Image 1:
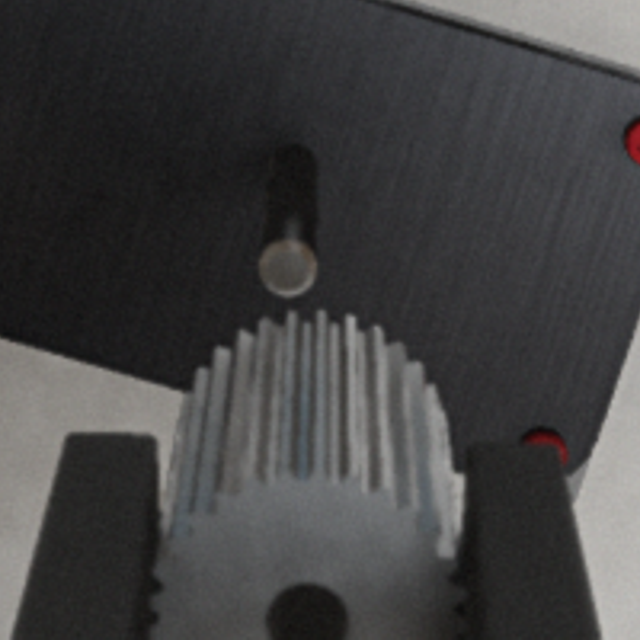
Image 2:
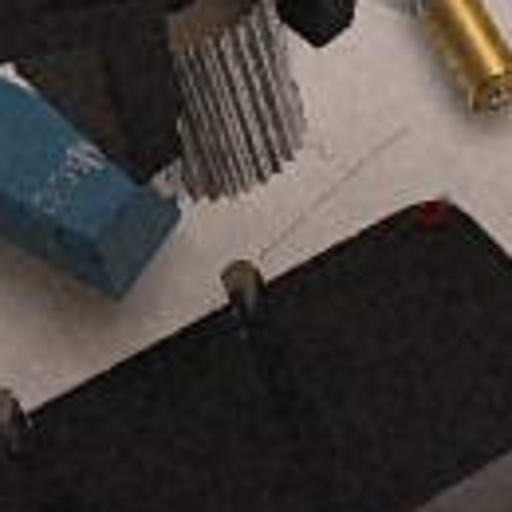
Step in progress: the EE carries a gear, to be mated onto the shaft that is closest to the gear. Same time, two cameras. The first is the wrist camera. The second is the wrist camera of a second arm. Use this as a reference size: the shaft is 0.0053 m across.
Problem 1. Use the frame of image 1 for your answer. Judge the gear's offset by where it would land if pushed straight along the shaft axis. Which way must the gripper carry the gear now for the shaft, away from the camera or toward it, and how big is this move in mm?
Toward the camera, 2.8 mm.
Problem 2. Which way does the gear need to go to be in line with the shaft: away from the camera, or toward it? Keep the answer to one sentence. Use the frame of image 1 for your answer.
It needs to go toward the camera.
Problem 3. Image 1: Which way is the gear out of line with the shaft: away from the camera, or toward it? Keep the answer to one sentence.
It is out of line away from the camera.
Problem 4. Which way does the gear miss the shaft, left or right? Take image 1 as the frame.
right
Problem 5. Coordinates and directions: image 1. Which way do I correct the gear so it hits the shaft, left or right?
left
